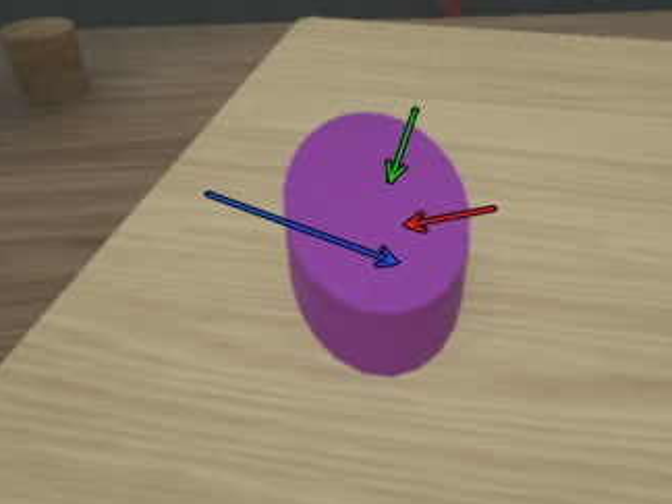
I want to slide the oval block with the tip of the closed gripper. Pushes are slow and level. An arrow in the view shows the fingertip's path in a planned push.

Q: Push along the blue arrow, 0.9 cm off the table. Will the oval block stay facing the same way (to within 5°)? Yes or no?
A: No

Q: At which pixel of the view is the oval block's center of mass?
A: (374, 218)

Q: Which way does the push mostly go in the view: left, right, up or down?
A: right
